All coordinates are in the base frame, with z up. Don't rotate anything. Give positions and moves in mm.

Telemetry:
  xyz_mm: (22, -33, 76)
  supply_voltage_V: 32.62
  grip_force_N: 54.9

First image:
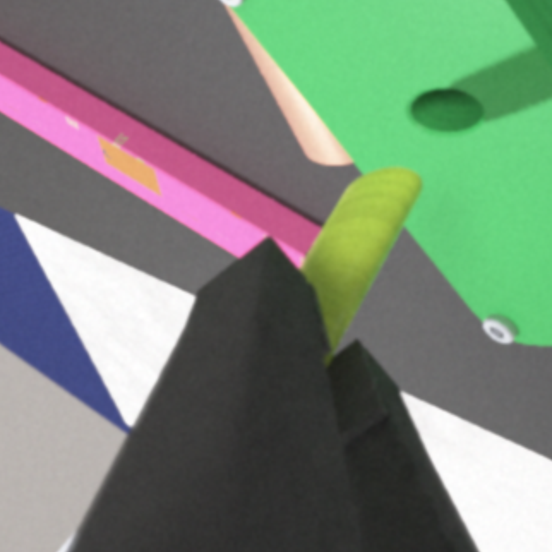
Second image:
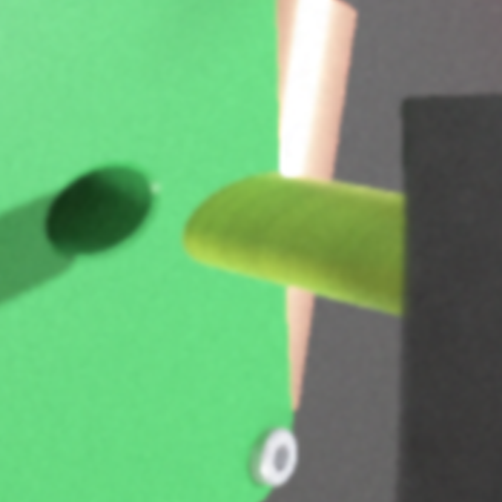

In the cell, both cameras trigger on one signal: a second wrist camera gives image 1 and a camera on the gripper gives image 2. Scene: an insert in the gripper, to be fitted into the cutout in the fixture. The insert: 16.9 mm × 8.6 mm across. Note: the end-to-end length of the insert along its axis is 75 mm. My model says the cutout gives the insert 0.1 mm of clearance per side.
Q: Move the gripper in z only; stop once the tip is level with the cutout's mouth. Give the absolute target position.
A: (22, -33, 58)
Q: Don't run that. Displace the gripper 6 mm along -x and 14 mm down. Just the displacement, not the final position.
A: (-6, 0, -14)
